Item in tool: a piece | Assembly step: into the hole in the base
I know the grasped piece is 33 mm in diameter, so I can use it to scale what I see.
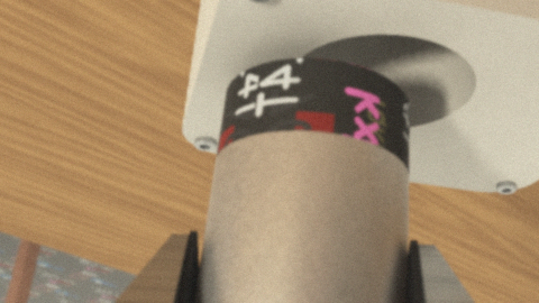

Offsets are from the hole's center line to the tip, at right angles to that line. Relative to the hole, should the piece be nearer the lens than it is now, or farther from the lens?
Farther

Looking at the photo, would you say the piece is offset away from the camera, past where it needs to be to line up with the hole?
No

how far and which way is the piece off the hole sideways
11.6 mm left

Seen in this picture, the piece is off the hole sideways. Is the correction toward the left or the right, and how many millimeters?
Toward the right, 11.6 mm

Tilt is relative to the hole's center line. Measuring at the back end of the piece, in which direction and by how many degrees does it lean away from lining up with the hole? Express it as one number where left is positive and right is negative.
+2°
